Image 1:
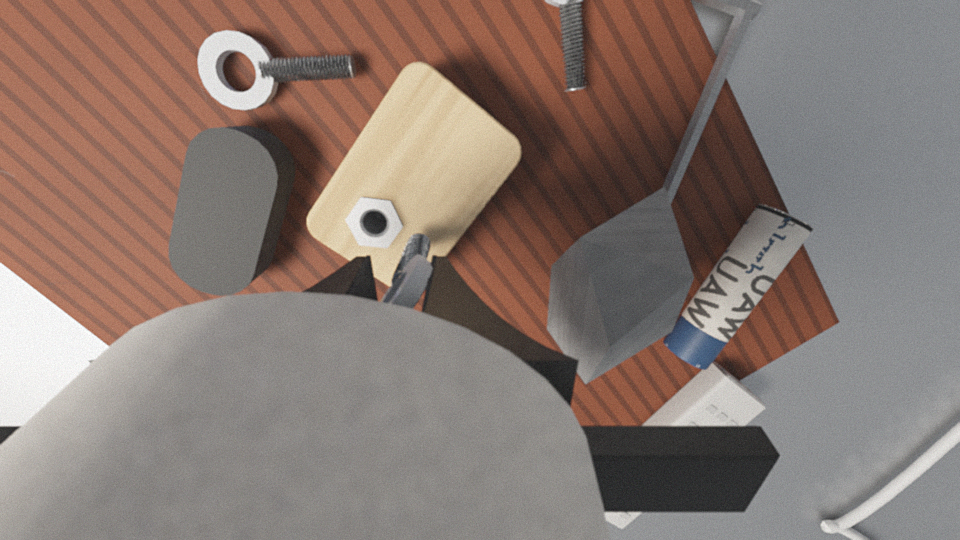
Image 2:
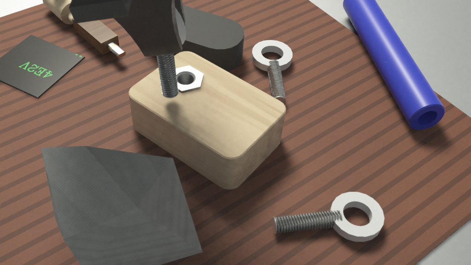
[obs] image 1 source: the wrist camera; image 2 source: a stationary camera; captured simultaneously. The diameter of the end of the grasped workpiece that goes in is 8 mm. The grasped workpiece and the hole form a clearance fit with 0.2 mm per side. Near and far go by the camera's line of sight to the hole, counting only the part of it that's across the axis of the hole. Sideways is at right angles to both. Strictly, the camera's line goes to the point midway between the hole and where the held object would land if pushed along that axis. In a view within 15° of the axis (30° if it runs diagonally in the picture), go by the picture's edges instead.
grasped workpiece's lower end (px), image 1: (419, 243)
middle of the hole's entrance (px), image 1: (374, 223)
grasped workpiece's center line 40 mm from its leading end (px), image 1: (398, 300)
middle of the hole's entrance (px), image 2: (185, 77)
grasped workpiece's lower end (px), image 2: (170, 93)
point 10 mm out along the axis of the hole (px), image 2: (185, 62)
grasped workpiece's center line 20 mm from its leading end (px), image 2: (165, 59)
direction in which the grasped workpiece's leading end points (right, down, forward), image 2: [0.02, 0.71, 0.71]
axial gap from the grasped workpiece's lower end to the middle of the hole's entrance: 3.7 mm
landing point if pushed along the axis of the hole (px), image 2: (170, 98)
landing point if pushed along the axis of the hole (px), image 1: (420, 240)
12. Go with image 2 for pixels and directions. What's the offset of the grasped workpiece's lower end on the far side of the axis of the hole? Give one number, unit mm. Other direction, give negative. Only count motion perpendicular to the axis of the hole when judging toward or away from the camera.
-14.6
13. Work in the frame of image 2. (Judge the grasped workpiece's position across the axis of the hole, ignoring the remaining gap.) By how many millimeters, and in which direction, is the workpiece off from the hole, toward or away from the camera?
14.6 mm toward the camera
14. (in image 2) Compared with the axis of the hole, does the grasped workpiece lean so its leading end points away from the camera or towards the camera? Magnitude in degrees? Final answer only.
towards, 4°
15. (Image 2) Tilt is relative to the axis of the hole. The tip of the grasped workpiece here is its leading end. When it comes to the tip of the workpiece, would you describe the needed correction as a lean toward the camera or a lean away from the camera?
Away
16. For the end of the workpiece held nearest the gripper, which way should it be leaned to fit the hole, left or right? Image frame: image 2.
right
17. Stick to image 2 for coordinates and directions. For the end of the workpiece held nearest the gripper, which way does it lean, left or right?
left
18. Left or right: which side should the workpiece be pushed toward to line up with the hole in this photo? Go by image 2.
right
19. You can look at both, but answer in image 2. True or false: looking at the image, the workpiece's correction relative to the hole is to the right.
True
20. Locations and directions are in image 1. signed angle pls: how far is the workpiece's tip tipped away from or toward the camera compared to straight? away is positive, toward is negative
-5°
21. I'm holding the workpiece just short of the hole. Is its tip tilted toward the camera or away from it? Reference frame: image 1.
Toward the camera.
